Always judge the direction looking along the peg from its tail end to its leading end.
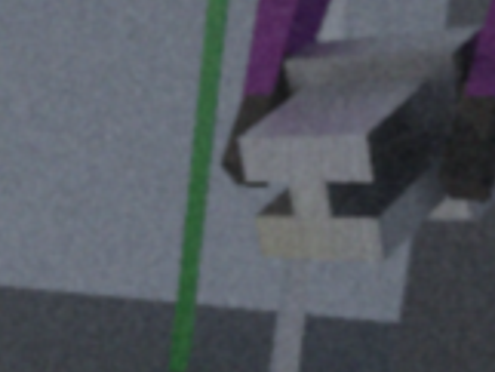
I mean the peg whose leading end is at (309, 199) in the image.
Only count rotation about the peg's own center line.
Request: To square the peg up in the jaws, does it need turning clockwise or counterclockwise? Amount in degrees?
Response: Counterclockwise, 5°

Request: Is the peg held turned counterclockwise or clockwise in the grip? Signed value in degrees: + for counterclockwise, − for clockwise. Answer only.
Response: -5
